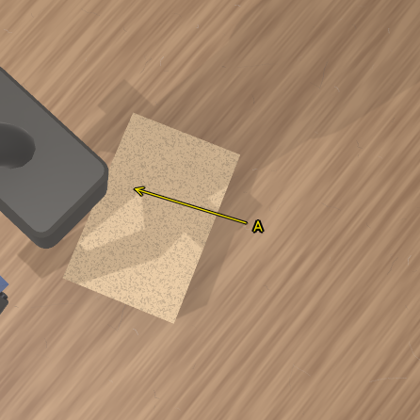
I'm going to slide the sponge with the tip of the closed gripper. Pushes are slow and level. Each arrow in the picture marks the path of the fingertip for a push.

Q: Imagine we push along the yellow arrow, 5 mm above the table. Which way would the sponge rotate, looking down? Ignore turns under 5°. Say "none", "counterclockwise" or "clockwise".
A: counterclockwise
